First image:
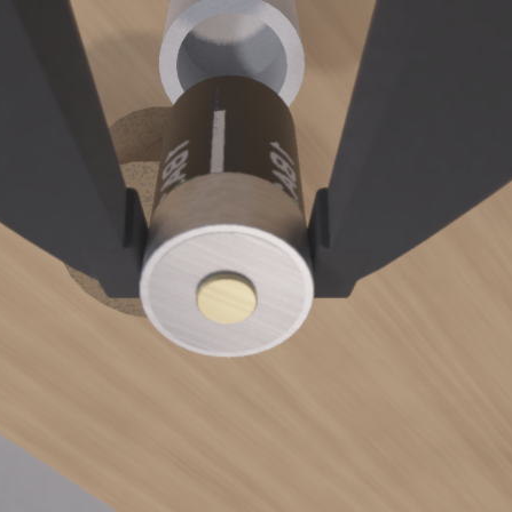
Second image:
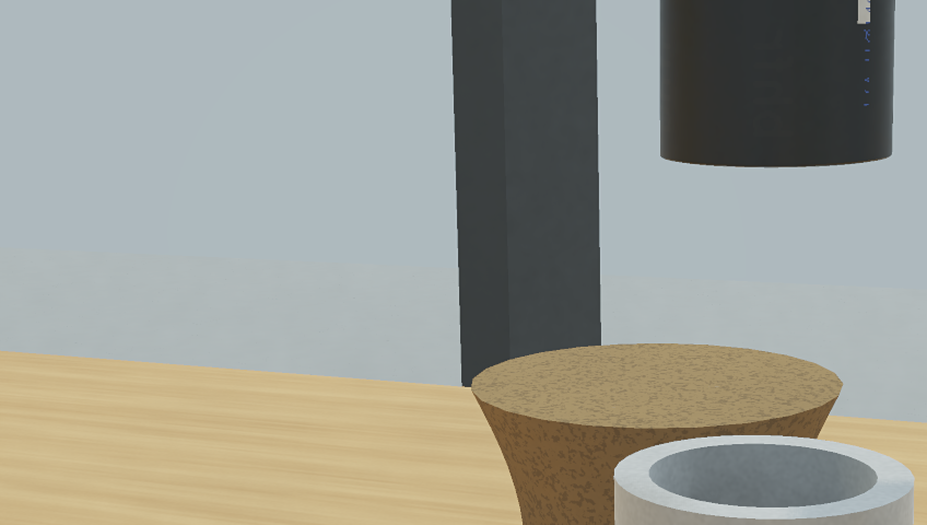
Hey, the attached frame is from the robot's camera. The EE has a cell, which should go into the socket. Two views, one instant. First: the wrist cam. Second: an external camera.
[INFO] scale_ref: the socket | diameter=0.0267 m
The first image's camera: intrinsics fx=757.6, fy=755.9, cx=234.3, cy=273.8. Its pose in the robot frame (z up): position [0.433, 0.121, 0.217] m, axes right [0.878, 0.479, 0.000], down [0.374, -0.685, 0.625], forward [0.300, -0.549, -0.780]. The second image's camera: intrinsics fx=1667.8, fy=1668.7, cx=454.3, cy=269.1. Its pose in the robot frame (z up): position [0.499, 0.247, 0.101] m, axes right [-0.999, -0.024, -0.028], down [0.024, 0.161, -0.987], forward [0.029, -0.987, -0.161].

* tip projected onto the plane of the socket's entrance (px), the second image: (773,477)
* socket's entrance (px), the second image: (761,473)
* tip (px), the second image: (774,157)
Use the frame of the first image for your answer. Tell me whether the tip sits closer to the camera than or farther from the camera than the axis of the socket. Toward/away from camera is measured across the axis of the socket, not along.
closer
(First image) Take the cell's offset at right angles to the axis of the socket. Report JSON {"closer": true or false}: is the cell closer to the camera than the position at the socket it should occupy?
{"closer": true}
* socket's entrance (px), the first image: (231,67)
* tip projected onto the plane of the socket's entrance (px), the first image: (231,59)
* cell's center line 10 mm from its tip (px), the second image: (775,68)
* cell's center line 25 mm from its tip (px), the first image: (228,204)
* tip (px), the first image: (230,135)
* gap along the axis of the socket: 3.8 cm
